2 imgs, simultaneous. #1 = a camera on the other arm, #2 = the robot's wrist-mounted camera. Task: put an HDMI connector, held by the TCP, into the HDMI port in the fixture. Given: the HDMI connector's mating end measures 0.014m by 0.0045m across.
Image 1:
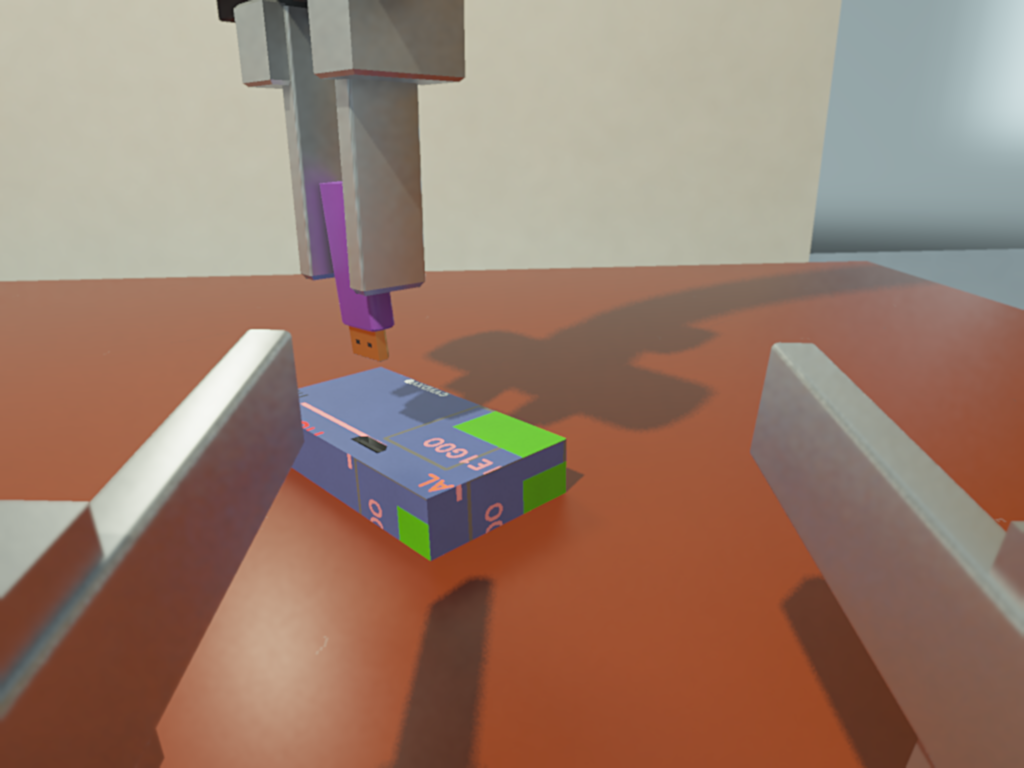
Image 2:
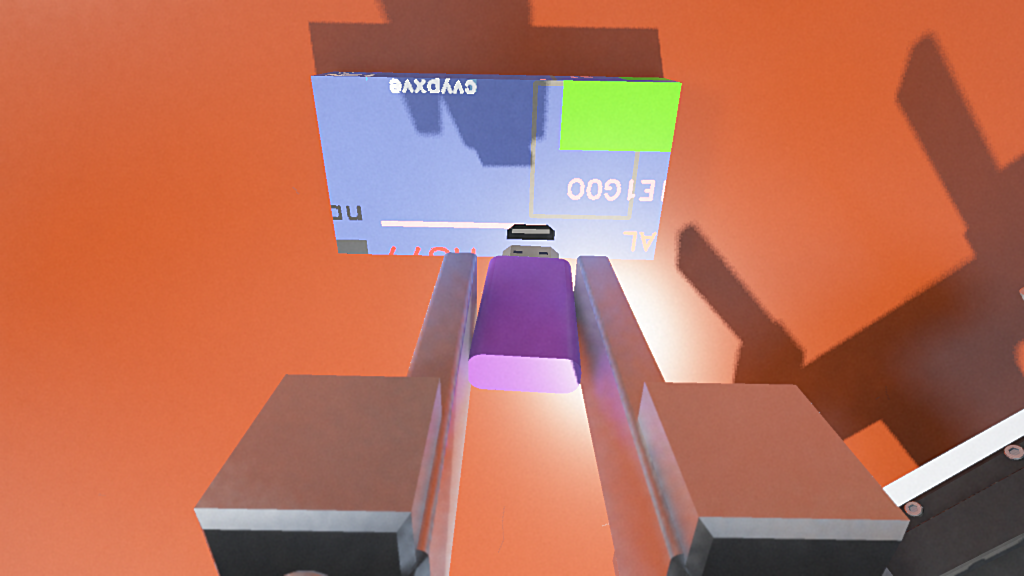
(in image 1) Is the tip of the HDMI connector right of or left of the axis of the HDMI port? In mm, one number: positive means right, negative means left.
2.9
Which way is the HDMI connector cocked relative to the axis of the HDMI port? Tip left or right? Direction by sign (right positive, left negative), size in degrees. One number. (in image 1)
4
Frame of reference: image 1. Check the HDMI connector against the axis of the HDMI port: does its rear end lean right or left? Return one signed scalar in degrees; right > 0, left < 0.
-4
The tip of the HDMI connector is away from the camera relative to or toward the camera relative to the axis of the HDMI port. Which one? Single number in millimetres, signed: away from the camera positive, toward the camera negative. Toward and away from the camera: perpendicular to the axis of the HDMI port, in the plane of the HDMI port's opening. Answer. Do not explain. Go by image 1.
2.6
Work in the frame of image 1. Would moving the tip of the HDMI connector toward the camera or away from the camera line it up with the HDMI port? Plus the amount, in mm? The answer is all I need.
Toward, 2.6 mm
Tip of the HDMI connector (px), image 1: (373, 356)
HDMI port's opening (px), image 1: (370, 443)
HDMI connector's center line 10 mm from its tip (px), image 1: (367, 321)
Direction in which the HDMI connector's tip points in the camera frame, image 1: [0.08, 0.94, 0.33]
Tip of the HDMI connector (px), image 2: (530, 253)
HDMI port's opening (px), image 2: (530, 232)
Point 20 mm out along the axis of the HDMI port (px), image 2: (532, 258)
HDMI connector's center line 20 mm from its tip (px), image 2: (528, 293)
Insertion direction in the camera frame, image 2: [0.01, -0.45, 0.89]
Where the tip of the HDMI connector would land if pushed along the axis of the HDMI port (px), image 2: (528, 220)
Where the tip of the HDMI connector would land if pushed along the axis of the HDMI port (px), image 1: (380, 439)
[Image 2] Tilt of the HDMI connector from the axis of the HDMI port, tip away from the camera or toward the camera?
Toward
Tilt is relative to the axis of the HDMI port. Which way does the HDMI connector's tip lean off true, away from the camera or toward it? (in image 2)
Toward
